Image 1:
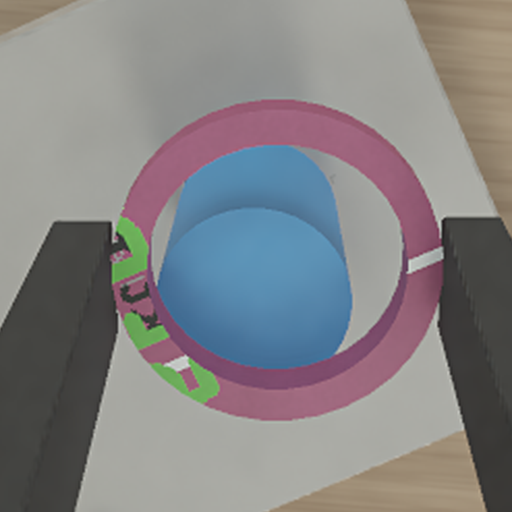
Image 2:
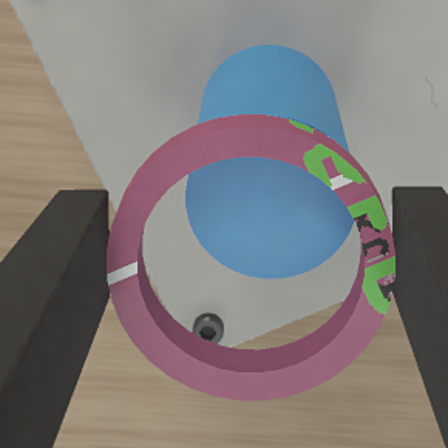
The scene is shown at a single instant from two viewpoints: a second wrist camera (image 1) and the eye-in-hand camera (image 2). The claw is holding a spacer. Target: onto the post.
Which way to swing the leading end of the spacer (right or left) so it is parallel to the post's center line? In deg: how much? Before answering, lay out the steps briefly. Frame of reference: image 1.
Leading end at (276, 253)
10 mm back along its center line: (278, 292)
If it were straight, that would be at (277, 288)
The difference has a component of 1.4 px right
At about 9.71 px/mm, that's 1.4 / 9.71 = 0.1 mm
Its back end leans asin(0.1 / 10) = 1° that way, so its leading end points left
Answer: right, 1 degree

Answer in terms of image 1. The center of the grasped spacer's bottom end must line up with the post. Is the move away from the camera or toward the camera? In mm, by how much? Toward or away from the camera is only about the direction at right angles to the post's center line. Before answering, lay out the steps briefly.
Image 1: leading end at (276, 253), post at (253, 302)
Image 2: leading end at (251, 247), post at (271, 199)
Let g be the gap along the axis, d the offset away from image 1's camera, and s the offset to the right in image 1
s ≈ 2.5 mm
In image 1 it looks -5.4 mm out along the axis: 0.4 g + 0.92 d - 0.02 s = -5.4
In image 2 it looks 5.8 mm out along the axis: 0.47 g - 0.88 d - 0.05 s = 5.8
Solving: g = 0.9 mm, d = -6.2 mm
Answer: away, 6.2 mm

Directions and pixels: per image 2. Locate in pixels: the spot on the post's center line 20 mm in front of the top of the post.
(275, 294)

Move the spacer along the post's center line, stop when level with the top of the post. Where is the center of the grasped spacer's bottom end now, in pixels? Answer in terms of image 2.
(251, 243)

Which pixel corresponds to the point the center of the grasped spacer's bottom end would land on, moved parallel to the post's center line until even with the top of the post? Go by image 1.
(276, 250)
